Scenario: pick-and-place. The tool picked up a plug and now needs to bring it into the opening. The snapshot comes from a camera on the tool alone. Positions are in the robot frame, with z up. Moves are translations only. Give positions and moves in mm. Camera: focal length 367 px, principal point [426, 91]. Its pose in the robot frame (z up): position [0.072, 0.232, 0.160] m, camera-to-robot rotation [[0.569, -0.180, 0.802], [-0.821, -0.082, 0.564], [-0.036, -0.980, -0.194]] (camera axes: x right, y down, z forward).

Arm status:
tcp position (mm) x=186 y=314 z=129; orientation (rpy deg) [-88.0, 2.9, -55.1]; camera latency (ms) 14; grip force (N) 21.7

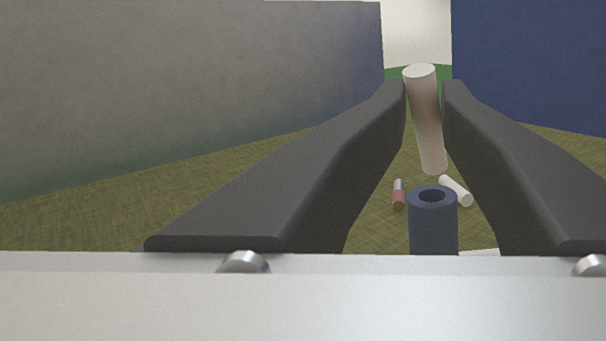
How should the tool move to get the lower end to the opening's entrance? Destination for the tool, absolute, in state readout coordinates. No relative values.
x=186 y=316 z=115
